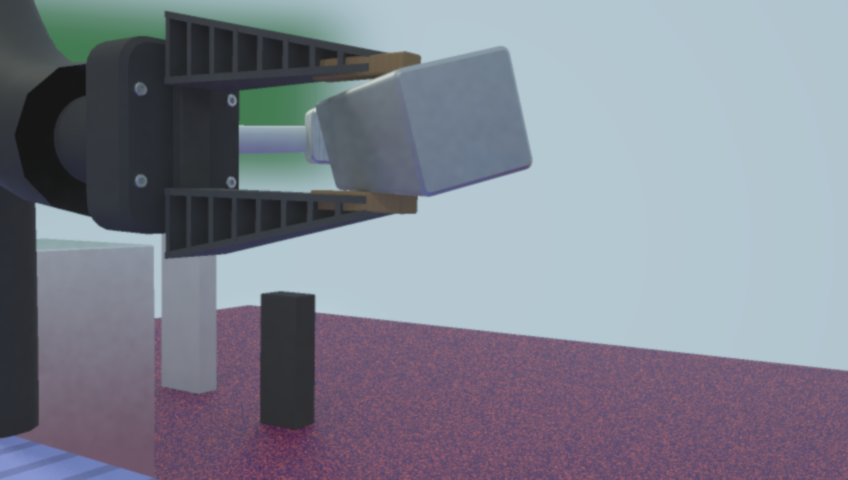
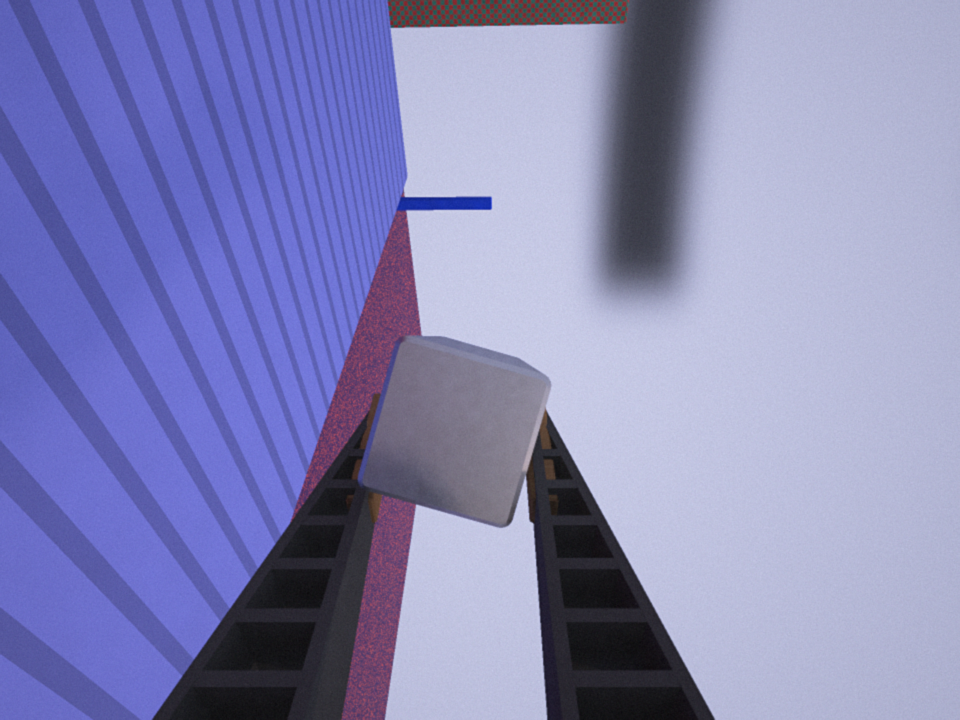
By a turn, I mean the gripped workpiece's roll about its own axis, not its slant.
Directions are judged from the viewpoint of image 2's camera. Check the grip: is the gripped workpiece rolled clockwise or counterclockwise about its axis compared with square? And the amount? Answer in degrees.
clockwise, 16°
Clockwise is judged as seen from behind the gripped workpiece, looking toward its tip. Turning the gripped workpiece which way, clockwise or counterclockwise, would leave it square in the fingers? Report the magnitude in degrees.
counterclockwise, 16°
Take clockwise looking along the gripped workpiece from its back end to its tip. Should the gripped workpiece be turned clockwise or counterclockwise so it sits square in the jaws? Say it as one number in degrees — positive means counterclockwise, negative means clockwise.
16
